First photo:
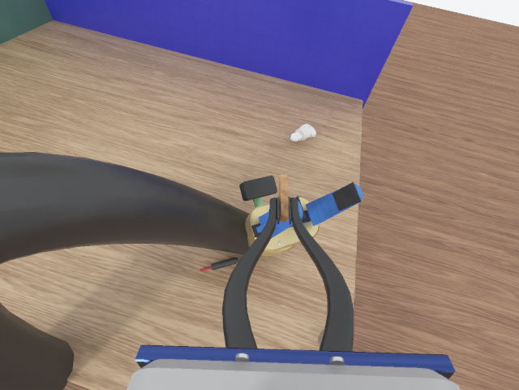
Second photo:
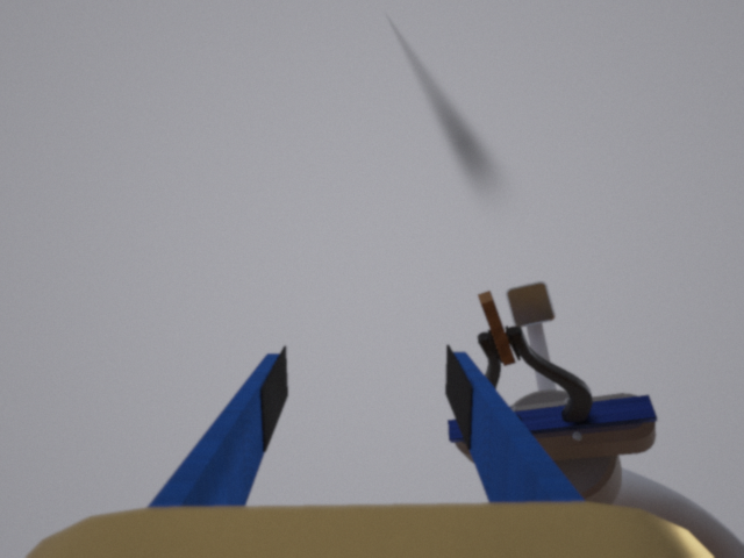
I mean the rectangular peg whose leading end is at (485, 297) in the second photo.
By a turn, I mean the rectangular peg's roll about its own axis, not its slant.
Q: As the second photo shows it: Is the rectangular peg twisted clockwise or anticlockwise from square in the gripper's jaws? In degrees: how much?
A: 10 deg anticlockwise

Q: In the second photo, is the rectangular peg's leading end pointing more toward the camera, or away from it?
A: Toward

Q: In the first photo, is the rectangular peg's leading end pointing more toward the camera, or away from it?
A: Away
